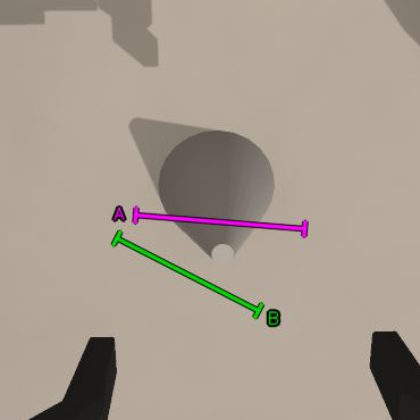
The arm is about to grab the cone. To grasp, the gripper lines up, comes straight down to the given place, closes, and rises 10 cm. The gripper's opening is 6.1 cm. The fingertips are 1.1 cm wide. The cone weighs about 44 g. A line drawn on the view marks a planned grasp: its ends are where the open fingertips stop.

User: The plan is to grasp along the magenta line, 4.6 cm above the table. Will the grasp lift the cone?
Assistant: Yes
